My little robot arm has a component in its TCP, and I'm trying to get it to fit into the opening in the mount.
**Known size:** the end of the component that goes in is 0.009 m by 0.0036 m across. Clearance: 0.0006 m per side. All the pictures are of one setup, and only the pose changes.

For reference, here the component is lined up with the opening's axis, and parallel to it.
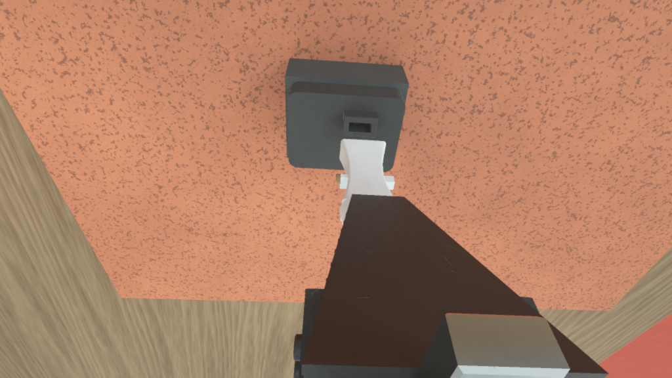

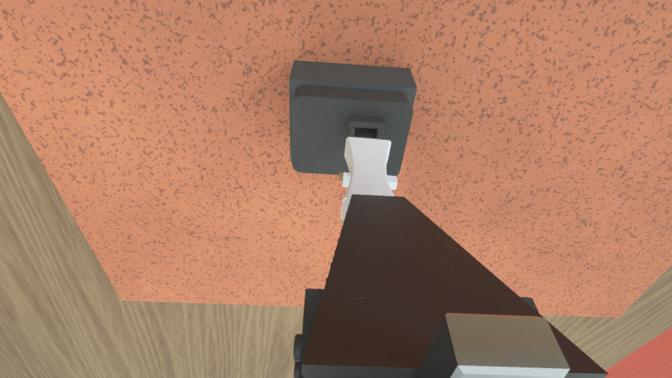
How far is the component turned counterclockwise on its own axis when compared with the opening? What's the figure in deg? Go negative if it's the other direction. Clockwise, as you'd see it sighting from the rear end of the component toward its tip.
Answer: 0.0
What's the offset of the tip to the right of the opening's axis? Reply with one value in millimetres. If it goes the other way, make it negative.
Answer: 0
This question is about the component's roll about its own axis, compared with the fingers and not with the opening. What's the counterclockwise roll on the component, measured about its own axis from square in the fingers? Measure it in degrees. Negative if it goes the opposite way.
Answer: 0.0
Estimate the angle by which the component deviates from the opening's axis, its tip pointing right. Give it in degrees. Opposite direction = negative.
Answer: +2.4
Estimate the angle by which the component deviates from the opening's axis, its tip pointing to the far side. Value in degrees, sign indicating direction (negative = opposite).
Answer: -0.5

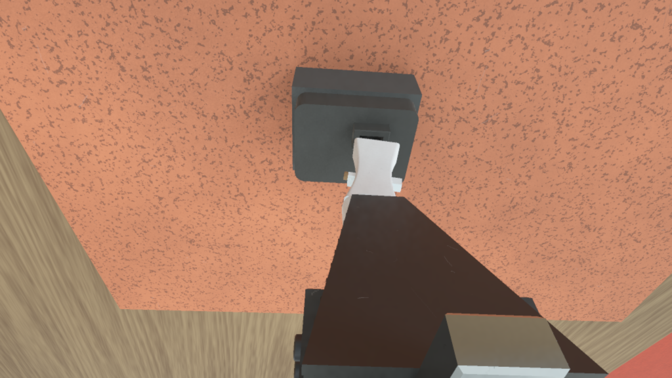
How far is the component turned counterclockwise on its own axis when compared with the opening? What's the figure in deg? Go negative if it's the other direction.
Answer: 0.0
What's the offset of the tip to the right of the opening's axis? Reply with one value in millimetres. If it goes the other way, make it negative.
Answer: +2
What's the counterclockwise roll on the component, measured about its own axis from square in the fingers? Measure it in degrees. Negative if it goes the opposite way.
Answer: 0.0
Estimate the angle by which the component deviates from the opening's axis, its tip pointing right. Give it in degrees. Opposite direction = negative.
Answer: +7.6
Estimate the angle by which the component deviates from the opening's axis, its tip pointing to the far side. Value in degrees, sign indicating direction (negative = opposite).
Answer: +1.5

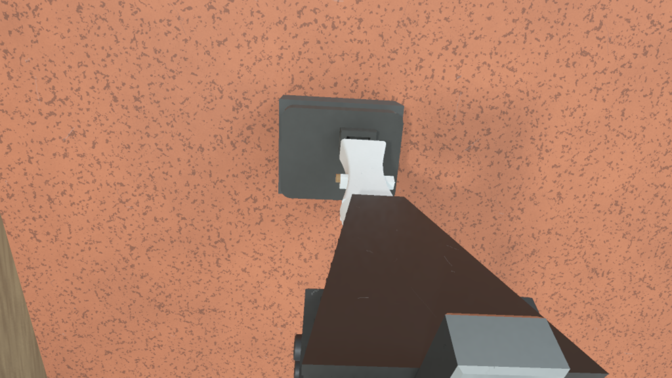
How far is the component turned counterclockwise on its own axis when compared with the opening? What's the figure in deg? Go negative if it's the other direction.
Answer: 0.0
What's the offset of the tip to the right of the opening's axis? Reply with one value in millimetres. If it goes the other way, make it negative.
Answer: +1
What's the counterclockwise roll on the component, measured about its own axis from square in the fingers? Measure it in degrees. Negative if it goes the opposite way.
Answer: 0.0
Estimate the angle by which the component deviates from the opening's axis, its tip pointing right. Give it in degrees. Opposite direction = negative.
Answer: +2.6
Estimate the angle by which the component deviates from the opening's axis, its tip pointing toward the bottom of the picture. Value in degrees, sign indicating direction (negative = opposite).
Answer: -20.7
